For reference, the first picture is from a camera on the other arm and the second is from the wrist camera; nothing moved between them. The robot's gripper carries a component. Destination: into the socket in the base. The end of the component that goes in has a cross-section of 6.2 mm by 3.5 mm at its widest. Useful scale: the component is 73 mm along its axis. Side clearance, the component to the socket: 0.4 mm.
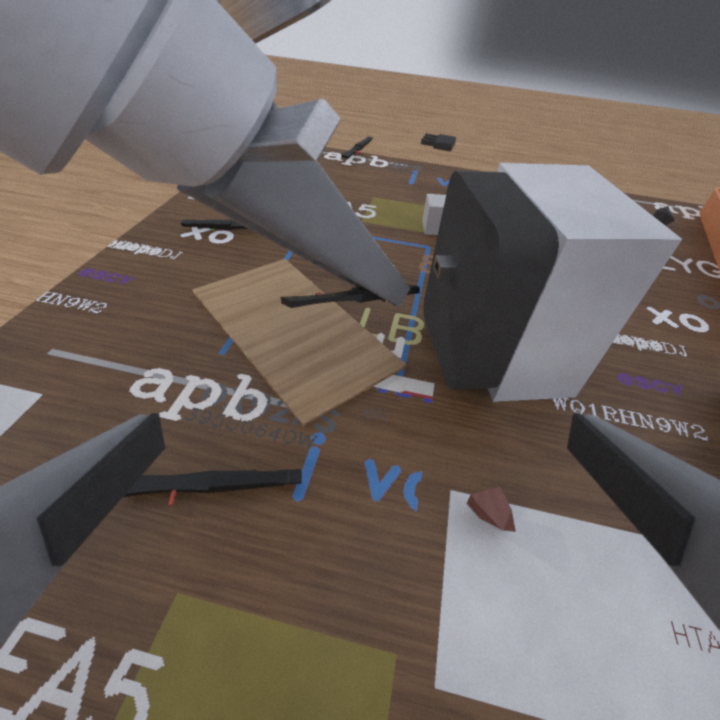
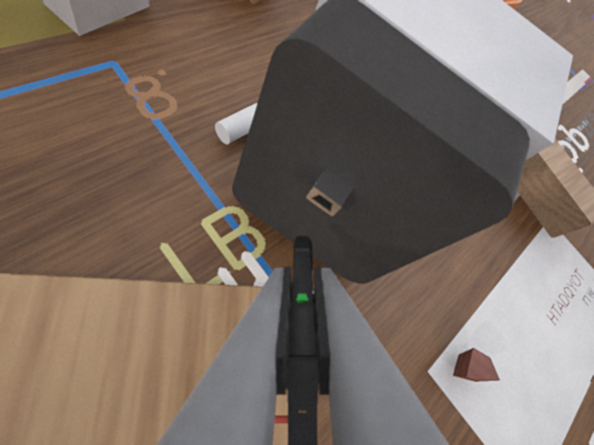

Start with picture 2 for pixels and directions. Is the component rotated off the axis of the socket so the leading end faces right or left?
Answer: Left
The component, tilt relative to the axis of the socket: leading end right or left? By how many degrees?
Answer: 27 degrees left
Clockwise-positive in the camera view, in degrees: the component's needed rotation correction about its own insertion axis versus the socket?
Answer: 24°
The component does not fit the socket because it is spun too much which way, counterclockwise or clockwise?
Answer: counterclockwise
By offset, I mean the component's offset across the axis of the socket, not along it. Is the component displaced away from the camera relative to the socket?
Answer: Yes
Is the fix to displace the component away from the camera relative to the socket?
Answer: No
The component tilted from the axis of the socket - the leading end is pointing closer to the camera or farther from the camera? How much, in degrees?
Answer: 13 degrees farther
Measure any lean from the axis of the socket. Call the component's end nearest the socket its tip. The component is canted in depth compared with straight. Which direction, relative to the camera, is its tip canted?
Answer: Away from the camera
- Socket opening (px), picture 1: [436, 267]
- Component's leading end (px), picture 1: [416, 288]
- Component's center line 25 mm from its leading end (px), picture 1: [378, 292]
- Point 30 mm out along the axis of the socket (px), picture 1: [376, 267]
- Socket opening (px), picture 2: [323, 202]
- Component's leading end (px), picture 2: [302, 238]
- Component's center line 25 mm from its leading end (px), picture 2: [302, 311]
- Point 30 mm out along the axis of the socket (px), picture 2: [272, 280]
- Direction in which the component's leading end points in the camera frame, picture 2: [0.00, -0.80, 0.60]
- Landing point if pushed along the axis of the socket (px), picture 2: [315, 219]
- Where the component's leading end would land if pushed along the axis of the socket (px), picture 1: [433, 288]
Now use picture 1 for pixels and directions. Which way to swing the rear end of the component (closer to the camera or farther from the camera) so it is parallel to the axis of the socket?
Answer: Farther
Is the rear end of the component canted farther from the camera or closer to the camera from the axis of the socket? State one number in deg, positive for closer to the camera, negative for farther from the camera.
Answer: 29
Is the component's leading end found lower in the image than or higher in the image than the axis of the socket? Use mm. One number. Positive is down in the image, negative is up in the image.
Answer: 10.4
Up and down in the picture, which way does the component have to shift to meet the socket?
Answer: Up
